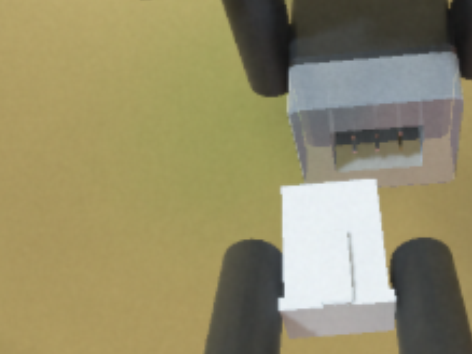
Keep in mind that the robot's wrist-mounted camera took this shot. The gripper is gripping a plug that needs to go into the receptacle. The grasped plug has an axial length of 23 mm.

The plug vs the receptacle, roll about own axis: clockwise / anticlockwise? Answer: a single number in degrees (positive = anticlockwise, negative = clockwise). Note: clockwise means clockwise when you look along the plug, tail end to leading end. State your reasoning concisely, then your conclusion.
Across its leading end, its midline runs from [285, 203] to [375, 196]
Matched to the receptacle, that would run from [286, 204] to [375, 194]
So it's rolled about 2° clockwise
Answer: -2

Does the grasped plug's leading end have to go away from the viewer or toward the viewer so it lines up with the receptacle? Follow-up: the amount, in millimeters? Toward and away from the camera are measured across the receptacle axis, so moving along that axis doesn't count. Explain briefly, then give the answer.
Leading end at [330, 199], receptacle at [377, 149]
Gap along the axis ≈ 10.1 mm
Pushed straight in, it lands at [330, 153]
Its miss has a component of 1.8 px away from the viewer
Scale that way ≈ 3.46 px/mm
Offset = 1.8 / 3.46 = 0.5 mm
Answer: 0.5 mm toward

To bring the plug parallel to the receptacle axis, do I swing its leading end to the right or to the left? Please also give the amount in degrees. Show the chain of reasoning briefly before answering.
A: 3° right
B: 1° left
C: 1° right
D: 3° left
Leading end at [330, 199]
20 mm back along its center line: [338, 305]
If it were straight, that would be at [331, 306]
The difference has a component of 6.7 px to the right
At about 6.38 px/mm, that's 6.7 / 6.38 = 1.1 mm
Its tail end leans asin(1.1 / 20) = 3° that way, so its leading end points to the left
Answer: A

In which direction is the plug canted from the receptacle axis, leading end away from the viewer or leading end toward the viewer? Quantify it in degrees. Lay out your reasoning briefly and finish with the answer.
Leading end at [330, 199]
20 mm back along its center line: [338, 305]
If it were straight, that would be at [331, 306]
The difference has a component of 0.2 px toward the viewer
At about 2.61 px/mm, that's 0.2 / 2.61 = 0.1 mm
Its tail end leans asin(0.1 / 20) = 0° that way
Answer: 0°

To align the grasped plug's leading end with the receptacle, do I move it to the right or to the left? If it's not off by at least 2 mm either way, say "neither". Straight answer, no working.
Right

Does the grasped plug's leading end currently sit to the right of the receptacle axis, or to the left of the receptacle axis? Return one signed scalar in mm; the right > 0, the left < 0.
-8.5

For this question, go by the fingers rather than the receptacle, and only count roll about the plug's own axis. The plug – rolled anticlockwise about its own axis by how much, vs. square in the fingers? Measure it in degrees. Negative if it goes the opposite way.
3
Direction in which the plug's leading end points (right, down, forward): [-0.06, -0.86, 0.50]
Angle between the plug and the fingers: 21°
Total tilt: 3°
